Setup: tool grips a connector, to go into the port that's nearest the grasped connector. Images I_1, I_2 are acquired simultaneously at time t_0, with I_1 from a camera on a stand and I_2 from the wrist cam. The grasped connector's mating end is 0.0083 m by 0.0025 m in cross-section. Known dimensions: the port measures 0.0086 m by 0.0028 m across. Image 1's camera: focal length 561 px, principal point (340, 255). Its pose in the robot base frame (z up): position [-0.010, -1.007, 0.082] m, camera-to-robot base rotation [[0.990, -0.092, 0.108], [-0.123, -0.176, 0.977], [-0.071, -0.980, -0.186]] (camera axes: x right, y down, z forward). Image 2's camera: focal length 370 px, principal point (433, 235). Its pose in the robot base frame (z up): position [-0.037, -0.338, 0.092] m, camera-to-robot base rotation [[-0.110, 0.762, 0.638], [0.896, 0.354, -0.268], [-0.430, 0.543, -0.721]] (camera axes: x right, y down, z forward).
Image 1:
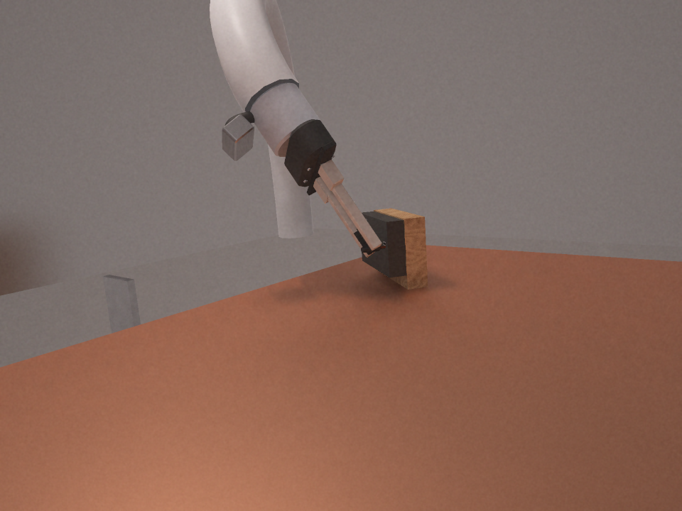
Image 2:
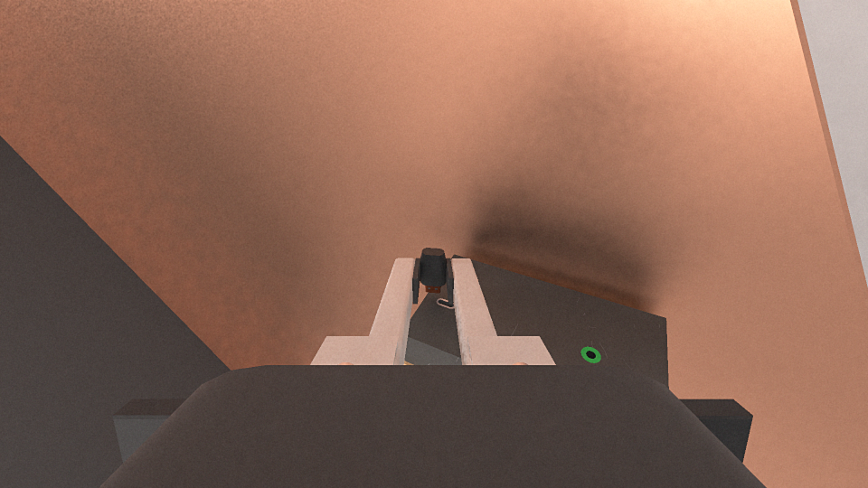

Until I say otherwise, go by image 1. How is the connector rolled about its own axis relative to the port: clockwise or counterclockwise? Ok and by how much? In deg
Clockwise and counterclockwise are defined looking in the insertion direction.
19° counterclockwise
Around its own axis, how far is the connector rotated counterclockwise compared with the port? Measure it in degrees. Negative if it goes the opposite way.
19
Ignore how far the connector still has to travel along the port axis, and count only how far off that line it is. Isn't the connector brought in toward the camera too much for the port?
Yes
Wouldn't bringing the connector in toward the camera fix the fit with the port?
No
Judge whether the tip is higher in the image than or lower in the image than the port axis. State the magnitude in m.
0.0041 m lower
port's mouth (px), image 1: (384, 243)
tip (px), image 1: (384, 247)
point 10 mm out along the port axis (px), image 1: (376, 244)
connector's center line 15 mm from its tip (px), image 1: (372, 248)
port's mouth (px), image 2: (445, 303)
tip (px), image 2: (433, 291)
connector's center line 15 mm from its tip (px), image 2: (433, 270)
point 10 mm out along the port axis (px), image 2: (446, 289)
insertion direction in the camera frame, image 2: [0.00, 0.80, 0.60]
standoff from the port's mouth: 0.0027 m
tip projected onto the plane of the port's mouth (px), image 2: (433, 295)
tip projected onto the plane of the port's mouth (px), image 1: (387, 246)
